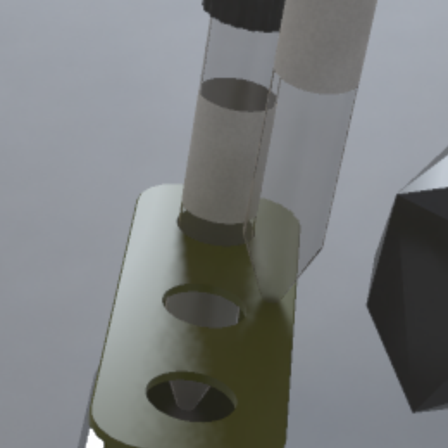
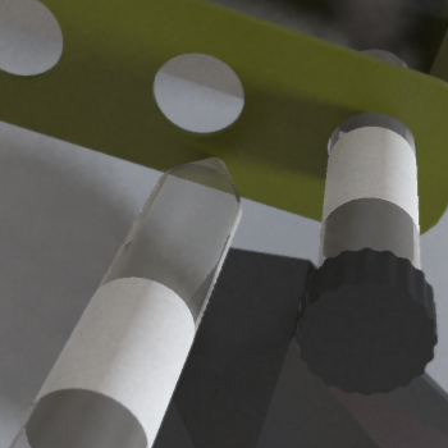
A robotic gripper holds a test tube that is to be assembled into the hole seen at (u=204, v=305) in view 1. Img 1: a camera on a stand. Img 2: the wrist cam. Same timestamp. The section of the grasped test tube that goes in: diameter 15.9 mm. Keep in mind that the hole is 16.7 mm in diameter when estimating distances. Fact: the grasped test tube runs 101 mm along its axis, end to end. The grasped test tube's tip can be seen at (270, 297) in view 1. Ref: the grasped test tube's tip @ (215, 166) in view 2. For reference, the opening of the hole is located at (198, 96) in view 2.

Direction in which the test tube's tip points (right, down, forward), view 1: [-0.16, 0.78, 0.61]

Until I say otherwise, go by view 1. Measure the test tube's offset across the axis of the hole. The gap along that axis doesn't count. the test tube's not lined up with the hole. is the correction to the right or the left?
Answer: to the left

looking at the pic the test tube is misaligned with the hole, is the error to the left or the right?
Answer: to the right
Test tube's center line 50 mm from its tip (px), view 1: (317, 71)
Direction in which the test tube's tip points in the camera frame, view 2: [0.11, -0.47, 0.87]
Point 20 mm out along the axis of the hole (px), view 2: (179, 147)
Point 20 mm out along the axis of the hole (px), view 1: (219, 213)
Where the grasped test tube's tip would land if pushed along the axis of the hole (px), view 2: (215, 165)
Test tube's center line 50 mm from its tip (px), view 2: (140, 323)
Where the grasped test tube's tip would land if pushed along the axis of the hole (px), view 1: (270, 298)

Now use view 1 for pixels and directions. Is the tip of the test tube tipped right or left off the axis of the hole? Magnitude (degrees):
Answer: Left, 0.6°

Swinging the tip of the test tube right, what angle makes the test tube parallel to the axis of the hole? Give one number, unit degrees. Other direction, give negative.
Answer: +0.6

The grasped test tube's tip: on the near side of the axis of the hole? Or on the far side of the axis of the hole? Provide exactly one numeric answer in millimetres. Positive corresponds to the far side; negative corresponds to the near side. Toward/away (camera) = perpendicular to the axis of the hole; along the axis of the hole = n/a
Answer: +7

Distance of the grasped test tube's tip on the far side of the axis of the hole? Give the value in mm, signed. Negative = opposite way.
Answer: +7

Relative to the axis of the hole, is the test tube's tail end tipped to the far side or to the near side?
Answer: Near side

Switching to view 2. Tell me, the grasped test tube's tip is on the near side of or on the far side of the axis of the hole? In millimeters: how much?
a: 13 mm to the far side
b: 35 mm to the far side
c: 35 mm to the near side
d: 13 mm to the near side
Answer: a
